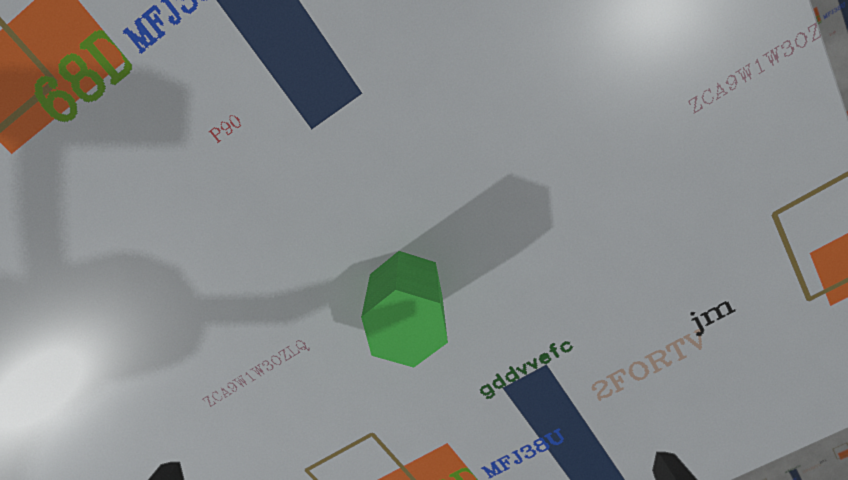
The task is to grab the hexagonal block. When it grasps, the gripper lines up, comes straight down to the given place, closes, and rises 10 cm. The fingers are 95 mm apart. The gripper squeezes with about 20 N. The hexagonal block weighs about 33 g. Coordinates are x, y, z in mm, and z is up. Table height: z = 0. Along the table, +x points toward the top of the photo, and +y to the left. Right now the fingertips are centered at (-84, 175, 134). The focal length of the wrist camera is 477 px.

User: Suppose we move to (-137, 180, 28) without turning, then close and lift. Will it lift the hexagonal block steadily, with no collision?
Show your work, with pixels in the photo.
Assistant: Open fingertips: (300, 369) and (512, 365)
Their height above the table: 28 mm
Way in: clear.
Between the pads: nothing. They close 6 mm to the side of it.
Answer: No.
